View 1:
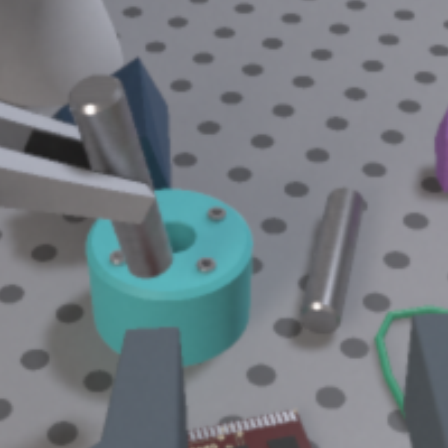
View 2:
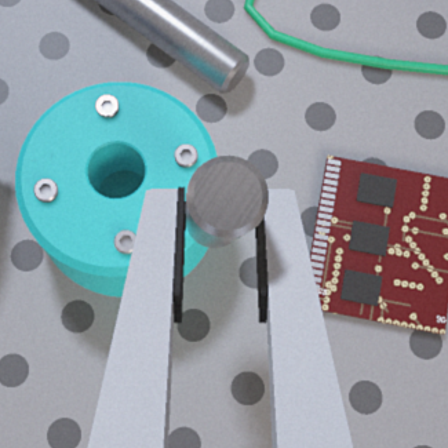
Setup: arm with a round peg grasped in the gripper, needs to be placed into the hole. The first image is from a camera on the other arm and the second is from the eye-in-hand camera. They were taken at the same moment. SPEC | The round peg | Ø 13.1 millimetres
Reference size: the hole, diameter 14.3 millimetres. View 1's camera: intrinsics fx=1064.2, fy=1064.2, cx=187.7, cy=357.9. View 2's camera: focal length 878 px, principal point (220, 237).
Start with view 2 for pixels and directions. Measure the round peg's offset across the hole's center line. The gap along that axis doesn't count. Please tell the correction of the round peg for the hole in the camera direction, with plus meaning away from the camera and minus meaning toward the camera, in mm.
+20.3 mm

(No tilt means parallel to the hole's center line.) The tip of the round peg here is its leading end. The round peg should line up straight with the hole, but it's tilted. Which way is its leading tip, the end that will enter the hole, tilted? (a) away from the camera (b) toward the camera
a

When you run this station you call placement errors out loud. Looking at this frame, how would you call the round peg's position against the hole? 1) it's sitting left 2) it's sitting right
2
